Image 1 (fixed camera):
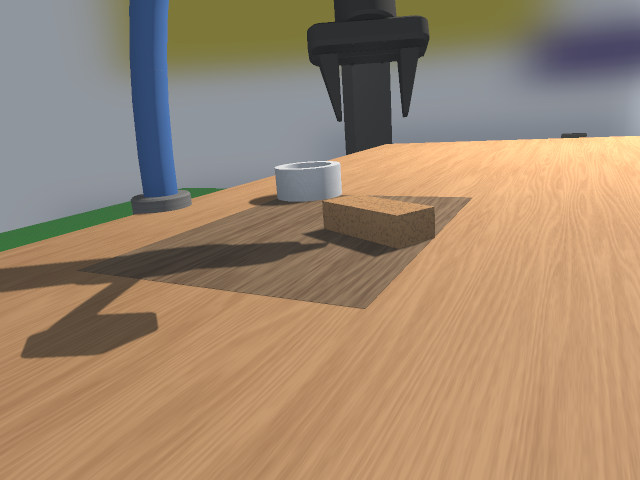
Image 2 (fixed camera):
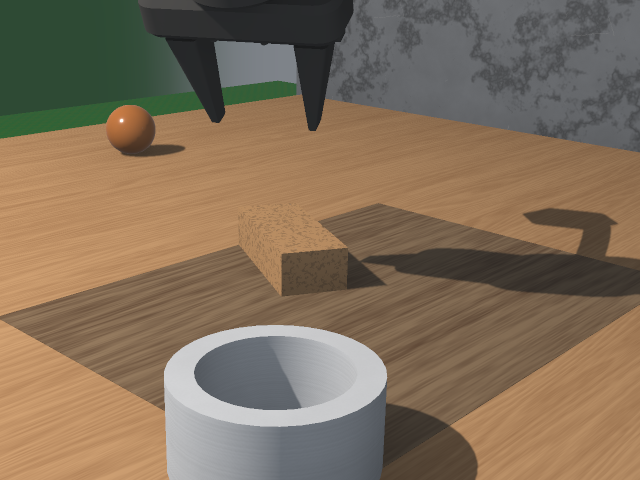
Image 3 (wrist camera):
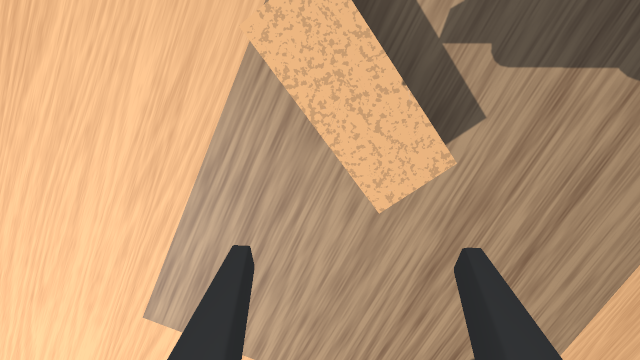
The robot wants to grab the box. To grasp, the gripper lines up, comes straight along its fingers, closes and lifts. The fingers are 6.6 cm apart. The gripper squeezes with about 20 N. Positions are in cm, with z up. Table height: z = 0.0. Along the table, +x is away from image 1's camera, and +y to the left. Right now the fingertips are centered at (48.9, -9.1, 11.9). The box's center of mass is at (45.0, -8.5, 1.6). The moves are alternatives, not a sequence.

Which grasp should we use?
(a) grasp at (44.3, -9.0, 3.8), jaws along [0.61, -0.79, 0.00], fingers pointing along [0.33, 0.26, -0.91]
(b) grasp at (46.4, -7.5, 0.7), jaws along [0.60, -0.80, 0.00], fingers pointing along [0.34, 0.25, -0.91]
(b)
